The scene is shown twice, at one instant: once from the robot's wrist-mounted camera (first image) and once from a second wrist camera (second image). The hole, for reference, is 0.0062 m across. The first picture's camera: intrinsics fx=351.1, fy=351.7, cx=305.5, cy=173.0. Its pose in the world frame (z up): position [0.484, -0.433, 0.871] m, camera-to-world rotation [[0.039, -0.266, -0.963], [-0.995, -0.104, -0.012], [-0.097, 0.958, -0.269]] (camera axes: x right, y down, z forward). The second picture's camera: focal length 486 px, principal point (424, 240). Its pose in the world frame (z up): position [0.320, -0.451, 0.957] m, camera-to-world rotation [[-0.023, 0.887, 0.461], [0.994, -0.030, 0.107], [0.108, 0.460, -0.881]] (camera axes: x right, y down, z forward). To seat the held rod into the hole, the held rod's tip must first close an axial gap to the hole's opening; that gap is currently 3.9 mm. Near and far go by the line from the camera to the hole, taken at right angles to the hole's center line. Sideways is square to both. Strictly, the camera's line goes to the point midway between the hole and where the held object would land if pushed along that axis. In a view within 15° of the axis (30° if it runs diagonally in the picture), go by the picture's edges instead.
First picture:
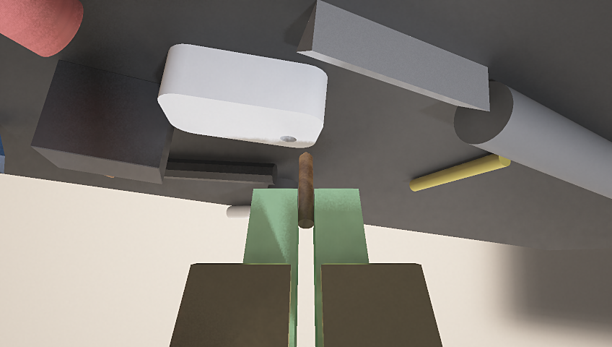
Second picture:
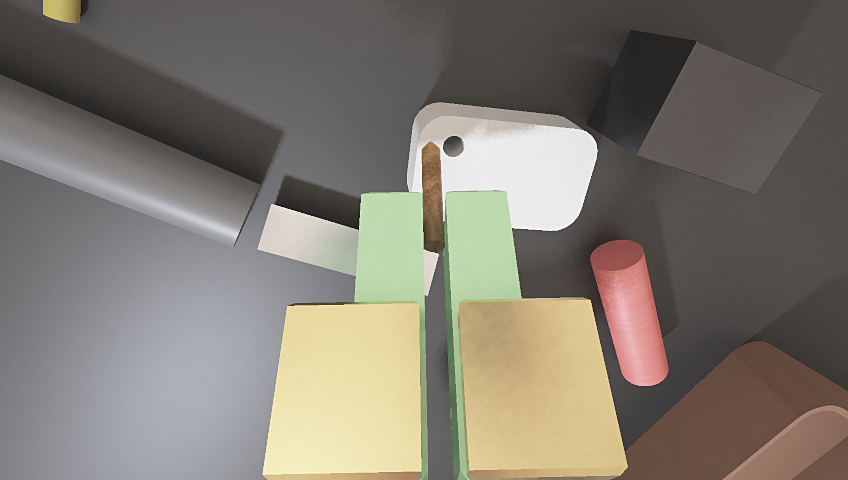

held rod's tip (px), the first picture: (305, 152)
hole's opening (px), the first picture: (288, 139)
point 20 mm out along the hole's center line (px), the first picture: (282, 190)
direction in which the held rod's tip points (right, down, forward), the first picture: [0.00, -0.70, 0.71]
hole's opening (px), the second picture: (453, 146)
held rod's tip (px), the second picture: (430, 142)
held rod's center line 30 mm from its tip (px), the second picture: (433, 234)
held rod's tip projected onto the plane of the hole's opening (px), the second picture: (428, 138)
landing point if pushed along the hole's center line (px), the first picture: (306, 143)
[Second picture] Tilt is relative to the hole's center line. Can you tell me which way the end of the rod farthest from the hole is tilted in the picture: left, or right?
Left
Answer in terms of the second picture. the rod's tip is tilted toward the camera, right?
yes
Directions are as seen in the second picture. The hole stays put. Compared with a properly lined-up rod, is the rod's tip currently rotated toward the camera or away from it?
The tip is rotated 25° toward the camera.
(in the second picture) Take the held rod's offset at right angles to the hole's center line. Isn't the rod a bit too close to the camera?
Yes
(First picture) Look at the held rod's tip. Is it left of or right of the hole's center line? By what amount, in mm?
right, 7 mm
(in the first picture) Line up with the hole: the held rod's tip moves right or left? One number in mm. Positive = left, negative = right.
7
